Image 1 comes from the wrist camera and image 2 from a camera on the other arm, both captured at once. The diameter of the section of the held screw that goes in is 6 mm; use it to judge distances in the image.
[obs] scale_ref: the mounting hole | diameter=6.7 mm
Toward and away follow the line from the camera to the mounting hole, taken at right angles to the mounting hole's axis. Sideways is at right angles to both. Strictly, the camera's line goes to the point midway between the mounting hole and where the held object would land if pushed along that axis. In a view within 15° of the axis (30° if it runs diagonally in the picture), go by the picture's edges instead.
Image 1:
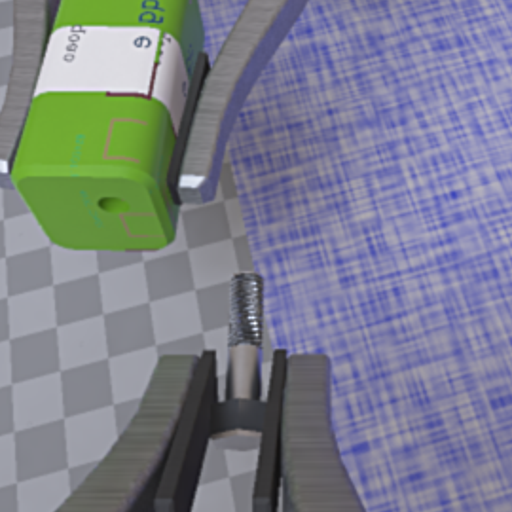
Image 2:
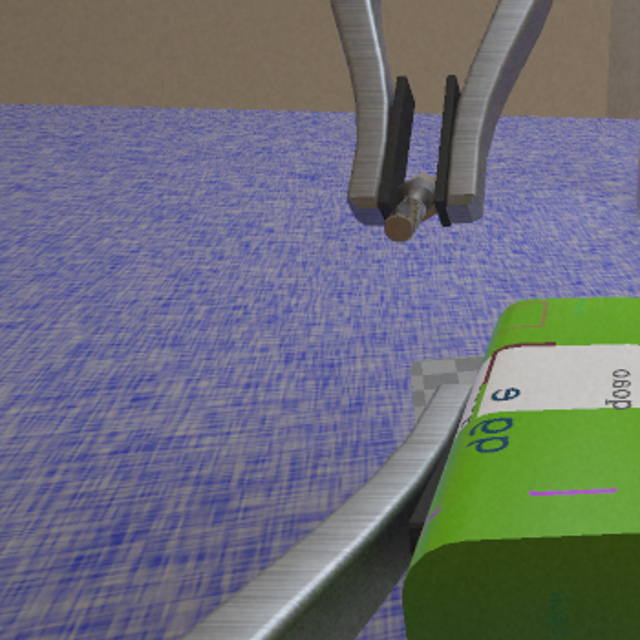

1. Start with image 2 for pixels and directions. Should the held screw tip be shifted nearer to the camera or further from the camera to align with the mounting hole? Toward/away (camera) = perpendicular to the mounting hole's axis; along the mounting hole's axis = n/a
further
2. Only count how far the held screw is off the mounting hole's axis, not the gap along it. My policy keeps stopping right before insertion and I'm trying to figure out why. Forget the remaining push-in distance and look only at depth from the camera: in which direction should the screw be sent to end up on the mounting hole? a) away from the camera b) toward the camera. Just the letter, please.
a
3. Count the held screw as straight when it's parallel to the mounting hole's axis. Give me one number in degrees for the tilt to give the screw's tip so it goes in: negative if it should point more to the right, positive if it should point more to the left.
+2°
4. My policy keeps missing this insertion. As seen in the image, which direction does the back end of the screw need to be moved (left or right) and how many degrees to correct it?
Right, 2 degrees
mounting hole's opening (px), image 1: (113, 205)
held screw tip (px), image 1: (247, 277)
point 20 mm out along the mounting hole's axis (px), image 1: (96, 292)
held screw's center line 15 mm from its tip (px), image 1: (244, 359)
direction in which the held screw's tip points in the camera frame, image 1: [-0.03, -0.84, 0.54]
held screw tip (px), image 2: (398, 229)
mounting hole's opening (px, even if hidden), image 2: (554, 359)
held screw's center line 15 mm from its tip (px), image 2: (413, 208)
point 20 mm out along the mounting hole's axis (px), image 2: (561, 314)
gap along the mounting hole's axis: 24.9 mm
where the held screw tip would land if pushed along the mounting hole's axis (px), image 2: (359, 272)
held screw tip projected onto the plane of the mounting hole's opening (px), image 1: (258, 160)
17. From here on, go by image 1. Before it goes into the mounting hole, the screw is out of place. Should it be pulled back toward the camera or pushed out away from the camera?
Pushed out
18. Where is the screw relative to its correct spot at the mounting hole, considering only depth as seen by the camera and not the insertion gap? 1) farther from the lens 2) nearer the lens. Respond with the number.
2
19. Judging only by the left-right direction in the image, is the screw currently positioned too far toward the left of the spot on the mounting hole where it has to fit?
No
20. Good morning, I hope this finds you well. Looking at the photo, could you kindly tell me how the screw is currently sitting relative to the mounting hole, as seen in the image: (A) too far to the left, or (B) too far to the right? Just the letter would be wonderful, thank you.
B
